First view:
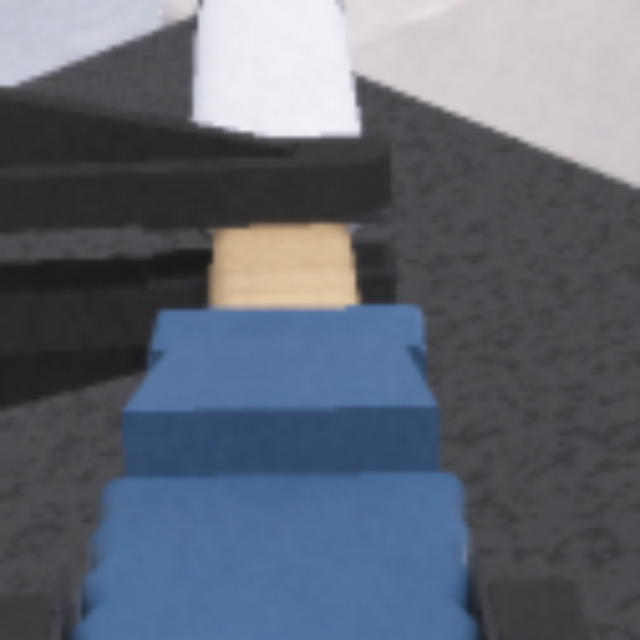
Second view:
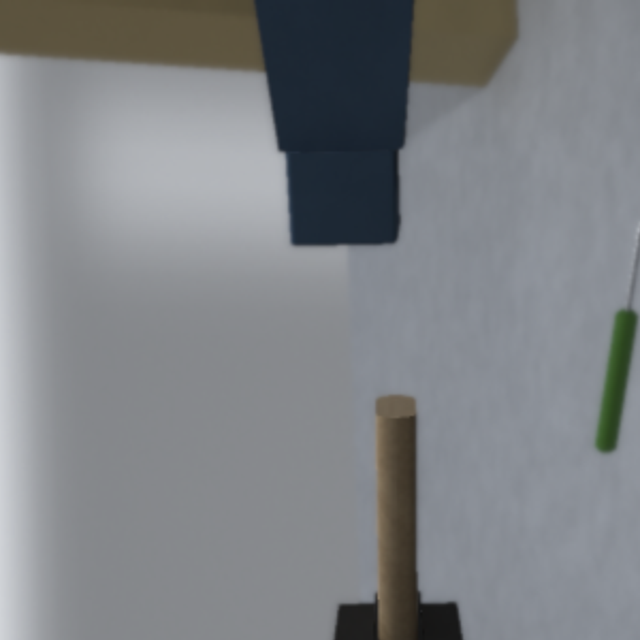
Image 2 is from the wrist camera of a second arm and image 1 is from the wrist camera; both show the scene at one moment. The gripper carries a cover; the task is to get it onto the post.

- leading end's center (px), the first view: (291, 382)
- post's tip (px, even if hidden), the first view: (287, 357)
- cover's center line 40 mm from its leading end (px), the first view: (279, 620)
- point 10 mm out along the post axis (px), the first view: (289, 404)
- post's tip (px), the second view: (395, 405)
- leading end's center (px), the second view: (348, 235)
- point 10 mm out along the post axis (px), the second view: (394, 316)
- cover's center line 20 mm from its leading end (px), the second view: (340, 35)
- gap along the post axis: 18.8 mm
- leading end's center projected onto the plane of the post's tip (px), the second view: (352, 405)
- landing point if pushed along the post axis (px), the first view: (286, 296)
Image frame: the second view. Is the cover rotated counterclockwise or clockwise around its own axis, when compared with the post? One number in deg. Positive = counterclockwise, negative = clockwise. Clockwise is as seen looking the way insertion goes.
-1
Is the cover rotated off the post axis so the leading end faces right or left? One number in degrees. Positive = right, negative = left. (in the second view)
+1
